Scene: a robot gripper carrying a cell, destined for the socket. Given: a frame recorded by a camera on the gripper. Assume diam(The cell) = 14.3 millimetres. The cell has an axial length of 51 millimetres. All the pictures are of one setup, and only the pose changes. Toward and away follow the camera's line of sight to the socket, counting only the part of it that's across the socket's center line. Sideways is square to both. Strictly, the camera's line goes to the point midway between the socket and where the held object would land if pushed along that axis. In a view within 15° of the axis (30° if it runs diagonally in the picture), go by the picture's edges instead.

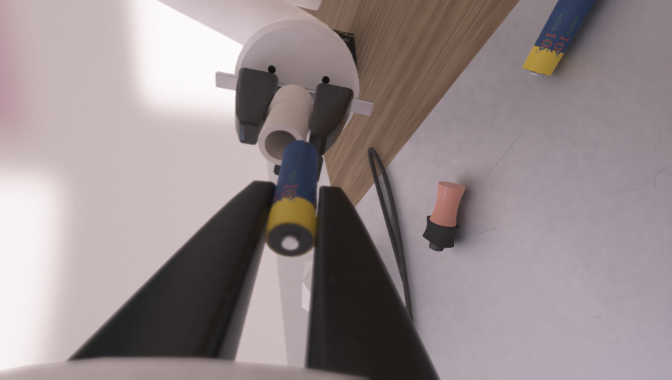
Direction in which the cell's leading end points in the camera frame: [-0.04, -0.58, 0.81]

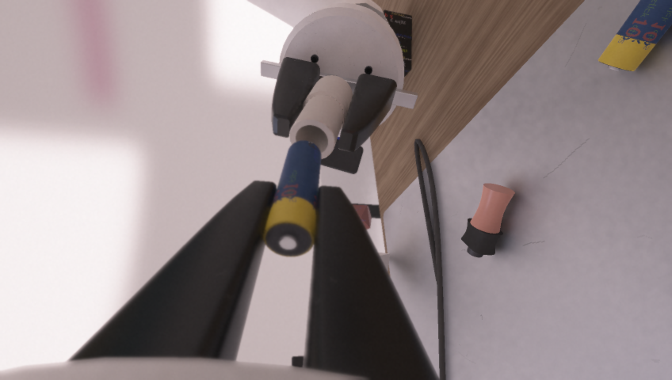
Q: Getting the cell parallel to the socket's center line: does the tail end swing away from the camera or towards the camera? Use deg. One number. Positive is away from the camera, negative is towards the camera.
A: 7
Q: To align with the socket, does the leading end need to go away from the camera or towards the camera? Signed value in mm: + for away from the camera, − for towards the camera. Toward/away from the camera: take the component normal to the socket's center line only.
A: -1.7
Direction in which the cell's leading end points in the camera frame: [0.00, -0.57, 0.82]

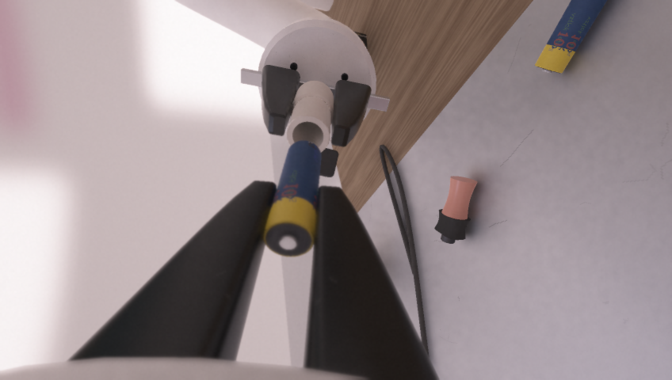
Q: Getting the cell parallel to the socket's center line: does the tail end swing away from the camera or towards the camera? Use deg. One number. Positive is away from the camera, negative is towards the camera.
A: 0
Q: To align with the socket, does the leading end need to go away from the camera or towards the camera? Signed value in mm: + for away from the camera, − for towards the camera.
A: 0.0
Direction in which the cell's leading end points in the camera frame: [0.00, -0.57, 0.82]

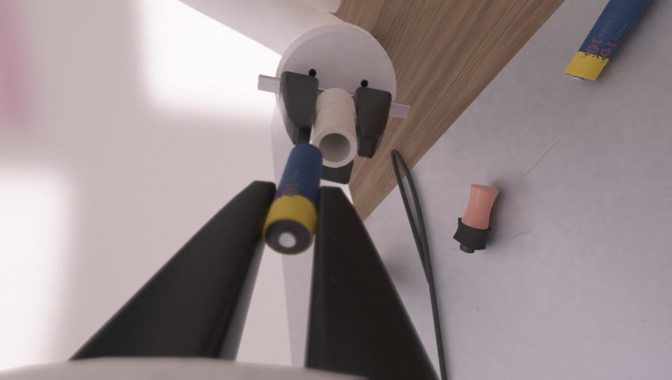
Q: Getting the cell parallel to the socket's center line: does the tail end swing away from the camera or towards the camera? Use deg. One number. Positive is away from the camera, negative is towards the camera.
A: 3
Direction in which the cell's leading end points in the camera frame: [0.02, -0.54, 0.84]

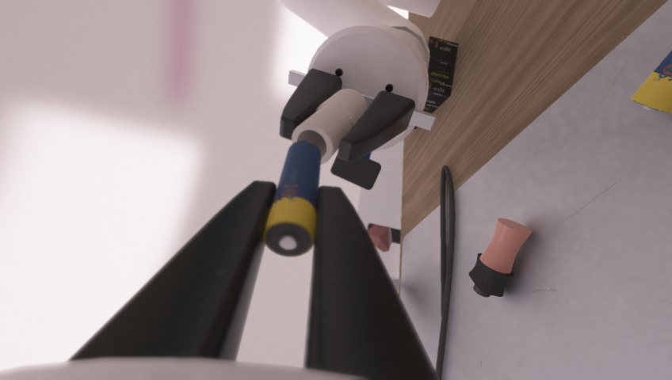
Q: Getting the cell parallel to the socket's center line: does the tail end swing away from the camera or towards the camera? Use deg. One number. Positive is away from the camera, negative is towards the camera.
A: 14
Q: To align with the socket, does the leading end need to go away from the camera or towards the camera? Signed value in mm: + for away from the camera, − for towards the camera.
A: 2.7
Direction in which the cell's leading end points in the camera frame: [0.00, -0.57, 0.82]

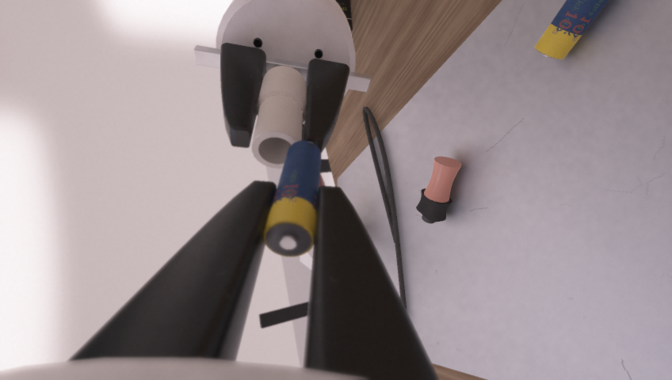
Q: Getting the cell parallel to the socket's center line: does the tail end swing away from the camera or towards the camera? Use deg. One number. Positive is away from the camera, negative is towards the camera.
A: 12
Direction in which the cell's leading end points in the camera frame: [0.00, -0.57, 0.82]

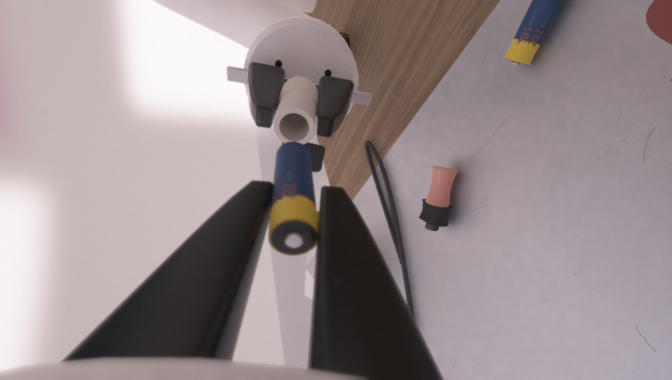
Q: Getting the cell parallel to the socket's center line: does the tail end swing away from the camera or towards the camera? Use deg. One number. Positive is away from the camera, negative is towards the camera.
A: 2
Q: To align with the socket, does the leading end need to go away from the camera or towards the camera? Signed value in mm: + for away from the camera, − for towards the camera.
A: -0.9
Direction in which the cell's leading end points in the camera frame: [-0.13, -0.55, 0.82]

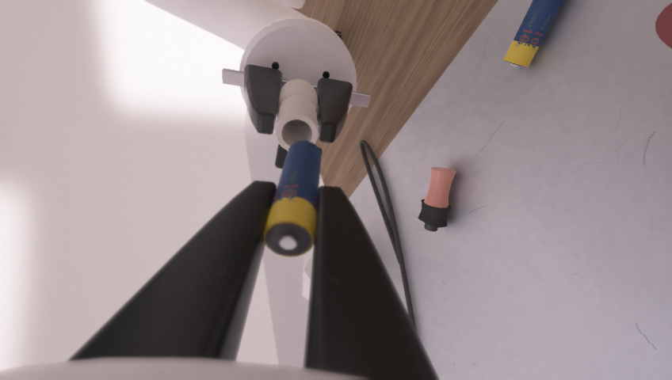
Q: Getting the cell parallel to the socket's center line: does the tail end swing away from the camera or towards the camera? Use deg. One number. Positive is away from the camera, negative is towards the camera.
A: 0
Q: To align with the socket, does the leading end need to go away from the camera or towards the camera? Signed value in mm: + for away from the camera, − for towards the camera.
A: 1.1
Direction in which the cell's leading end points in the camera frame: [0.00, -0.57, 0.82]
